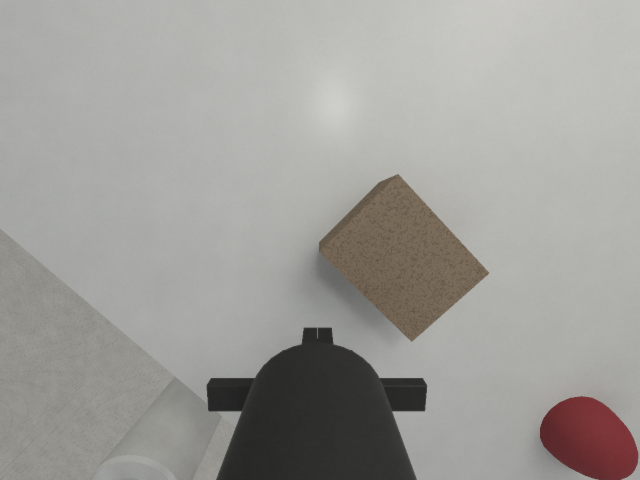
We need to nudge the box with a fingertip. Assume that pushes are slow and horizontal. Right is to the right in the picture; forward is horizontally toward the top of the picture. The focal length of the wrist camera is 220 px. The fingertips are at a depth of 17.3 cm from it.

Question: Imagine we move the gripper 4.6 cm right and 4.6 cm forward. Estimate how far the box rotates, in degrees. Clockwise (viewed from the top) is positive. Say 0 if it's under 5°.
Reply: 0

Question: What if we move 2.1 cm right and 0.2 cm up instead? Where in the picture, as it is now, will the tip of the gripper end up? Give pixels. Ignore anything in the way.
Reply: (344, 336)

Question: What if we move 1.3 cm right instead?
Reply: (334, 335)
